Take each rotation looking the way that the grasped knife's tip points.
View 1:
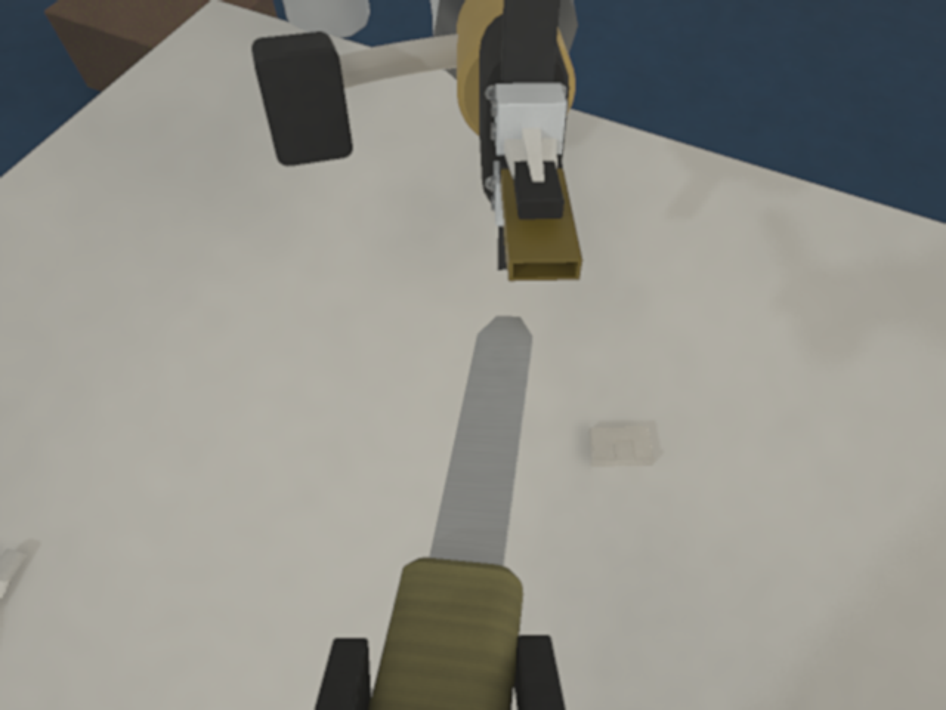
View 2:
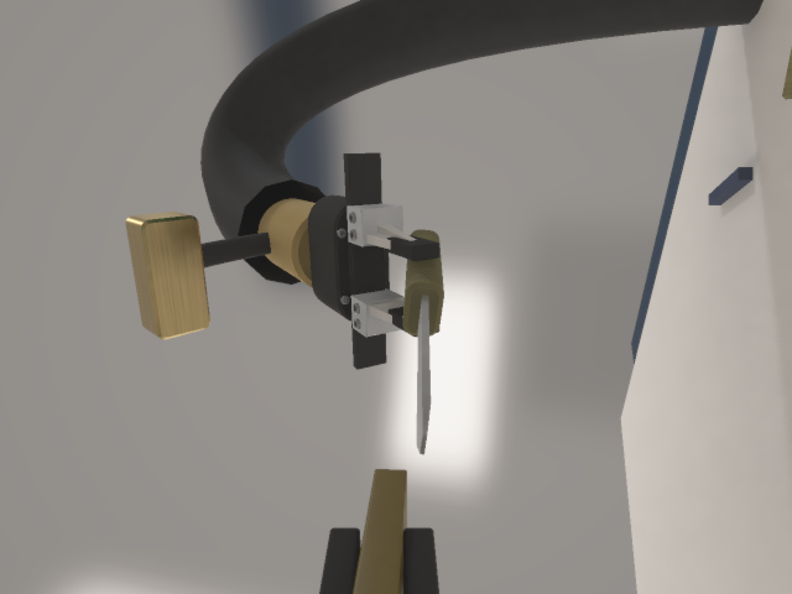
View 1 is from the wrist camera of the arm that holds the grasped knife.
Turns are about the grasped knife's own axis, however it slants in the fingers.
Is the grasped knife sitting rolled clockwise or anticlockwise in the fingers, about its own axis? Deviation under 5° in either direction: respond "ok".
anticlockwise
